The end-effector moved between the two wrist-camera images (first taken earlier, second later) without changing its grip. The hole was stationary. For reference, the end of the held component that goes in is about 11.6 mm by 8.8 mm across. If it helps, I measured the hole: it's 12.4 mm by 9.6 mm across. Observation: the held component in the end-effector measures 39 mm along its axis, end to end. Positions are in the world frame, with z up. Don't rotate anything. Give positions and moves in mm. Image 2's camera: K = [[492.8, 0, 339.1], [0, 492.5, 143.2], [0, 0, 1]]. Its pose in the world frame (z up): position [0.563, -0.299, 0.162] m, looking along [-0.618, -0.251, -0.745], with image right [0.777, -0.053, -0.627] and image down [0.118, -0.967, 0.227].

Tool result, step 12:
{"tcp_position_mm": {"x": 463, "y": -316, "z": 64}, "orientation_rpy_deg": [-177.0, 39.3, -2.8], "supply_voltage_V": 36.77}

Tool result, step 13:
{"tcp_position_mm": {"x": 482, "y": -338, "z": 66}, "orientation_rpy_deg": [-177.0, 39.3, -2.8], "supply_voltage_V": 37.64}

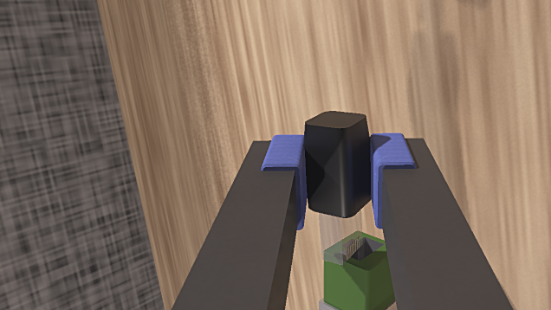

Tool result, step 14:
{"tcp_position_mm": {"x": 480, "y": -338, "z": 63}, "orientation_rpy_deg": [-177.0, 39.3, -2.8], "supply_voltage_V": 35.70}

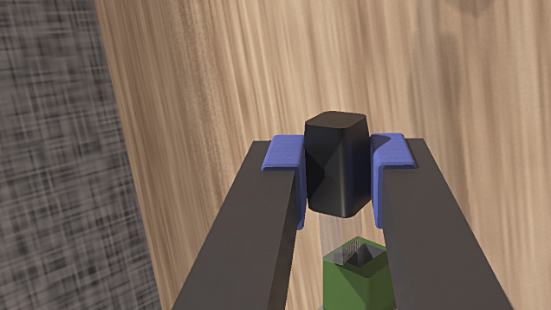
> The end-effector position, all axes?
{"x": 480, "y": -338, "z": 63}
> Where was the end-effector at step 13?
{"x": 482, "y": -338, "z": 66}
